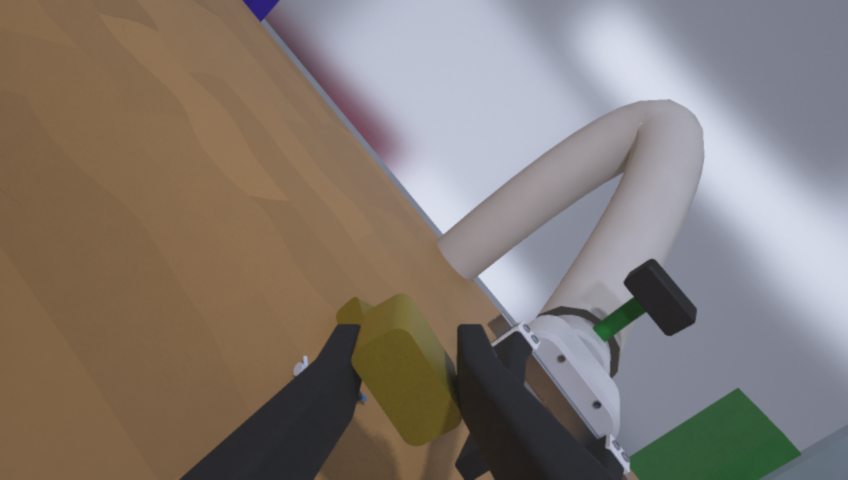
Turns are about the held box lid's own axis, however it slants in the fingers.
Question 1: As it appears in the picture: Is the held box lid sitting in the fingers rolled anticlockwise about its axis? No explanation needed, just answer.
yes
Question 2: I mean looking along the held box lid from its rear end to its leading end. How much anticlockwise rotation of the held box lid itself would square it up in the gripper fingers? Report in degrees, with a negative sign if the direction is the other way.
-31
